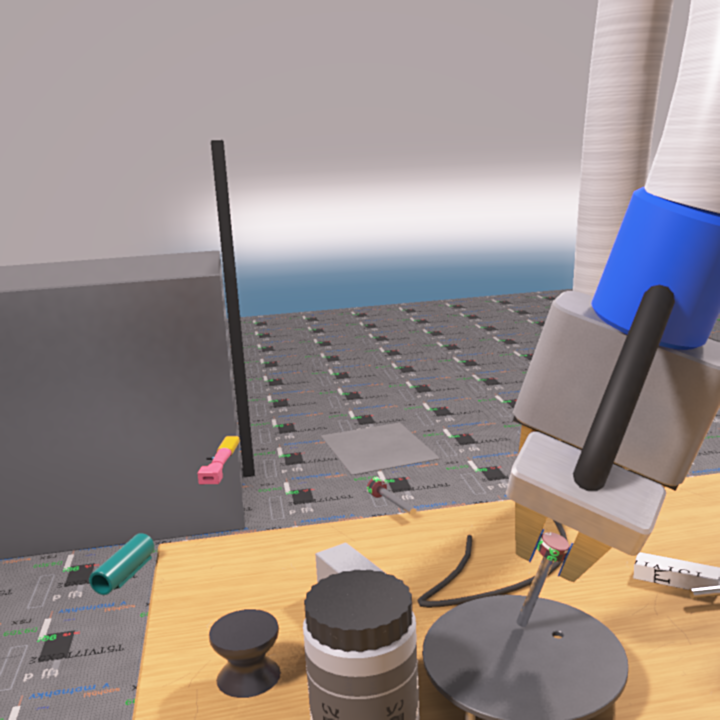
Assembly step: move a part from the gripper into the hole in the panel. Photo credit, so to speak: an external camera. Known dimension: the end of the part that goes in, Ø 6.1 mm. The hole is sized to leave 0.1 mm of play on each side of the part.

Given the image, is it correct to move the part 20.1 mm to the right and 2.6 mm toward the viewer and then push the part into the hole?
No. Tilt the part's top 18° to the left and 4° away from the viewer, pivoting on its tip. Then make that move, and guide it straight in.
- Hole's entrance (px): (557, 634)
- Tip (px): (521, 623)
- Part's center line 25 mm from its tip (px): (535, 589)
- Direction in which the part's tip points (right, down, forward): [-0.24, 0.89, 0.39]
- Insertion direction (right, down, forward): [0.05, 0.96, 0.27]
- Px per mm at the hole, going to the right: 1.8
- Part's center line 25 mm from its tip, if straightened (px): (521, 584)
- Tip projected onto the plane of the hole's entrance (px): (521, 628)
